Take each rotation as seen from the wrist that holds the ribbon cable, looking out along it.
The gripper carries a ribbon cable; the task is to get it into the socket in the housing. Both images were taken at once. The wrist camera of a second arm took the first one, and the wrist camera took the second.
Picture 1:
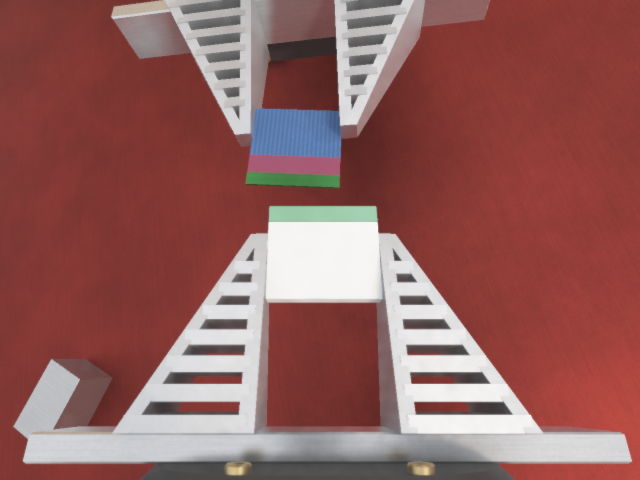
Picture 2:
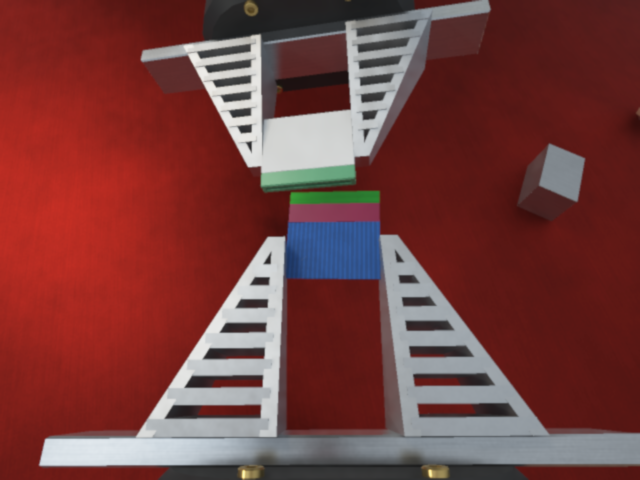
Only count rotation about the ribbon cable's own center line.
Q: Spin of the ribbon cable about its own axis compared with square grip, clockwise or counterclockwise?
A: Counterclockwise
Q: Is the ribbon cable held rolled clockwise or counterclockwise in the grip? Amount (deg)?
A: Counterclockwise, 6°
